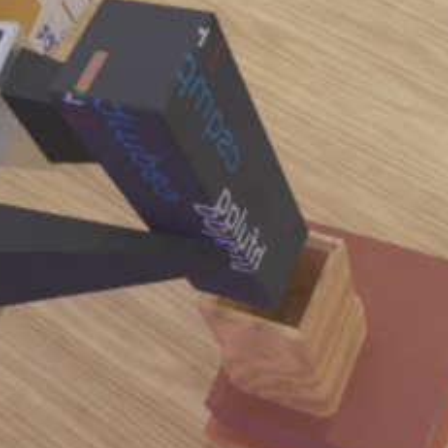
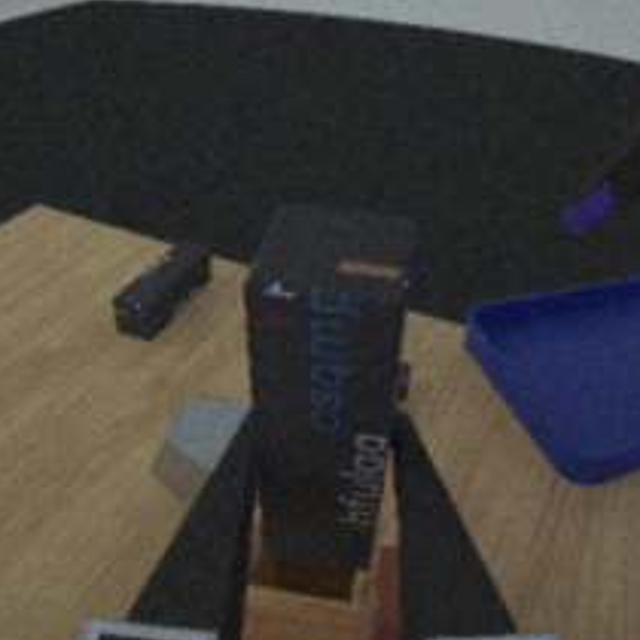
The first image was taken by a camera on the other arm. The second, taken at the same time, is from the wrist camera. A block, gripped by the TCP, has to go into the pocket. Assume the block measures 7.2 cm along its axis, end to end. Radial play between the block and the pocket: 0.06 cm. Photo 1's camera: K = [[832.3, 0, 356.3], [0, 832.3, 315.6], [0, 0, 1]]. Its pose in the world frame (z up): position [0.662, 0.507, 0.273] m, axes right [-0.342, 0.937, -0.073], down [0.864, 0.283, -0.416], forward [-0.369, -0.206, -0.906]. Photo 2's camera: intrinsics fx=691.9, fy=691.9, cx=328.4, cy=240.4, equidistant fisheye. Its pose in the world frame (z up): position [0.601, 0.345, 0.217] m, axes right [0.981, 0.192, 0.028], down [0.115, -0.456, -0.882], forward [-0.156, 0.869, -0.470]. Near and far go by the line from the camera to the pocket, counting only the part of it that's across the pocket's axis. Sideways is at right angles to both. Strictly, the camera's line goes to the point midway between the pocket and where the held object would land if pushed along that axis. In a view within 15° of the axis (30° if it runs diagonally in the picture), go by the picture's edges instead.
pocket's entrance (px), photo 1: (271, 274)
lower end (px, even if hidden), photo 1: (252, 262)
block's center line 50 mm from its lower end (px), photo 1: (177, 132)
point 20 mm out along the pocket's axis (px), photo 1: (257, 235)
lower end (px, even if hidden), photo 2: (325, 522)
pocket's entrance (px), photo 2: (309, 549)
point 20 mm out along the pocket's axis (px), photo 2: (310, 493)
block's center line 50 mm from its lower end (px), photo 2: (332, 356)
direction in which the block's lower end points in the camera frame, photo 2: [-0.03, 0.83, 0.56]
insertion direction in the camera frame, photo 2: [-0.03, 0.88, 0.47]
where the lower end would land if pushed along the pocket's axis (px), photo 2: (324, 556)
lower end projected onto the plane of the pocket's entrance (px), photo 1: (262, 285)
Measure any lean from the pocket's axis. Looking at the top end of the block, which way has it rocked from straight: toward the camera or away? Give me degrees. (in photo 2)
Toward the camera, 6°
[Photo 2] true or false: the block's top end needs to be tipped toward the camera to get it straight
false
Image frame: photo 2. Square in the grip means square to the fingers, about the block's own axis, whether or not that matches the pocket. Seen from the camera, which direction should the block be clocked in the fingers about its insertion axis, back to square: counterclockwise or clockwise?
counterclockwise
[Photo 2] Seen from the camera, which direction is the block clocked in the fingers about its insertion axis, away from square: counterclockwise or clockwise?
clockwise
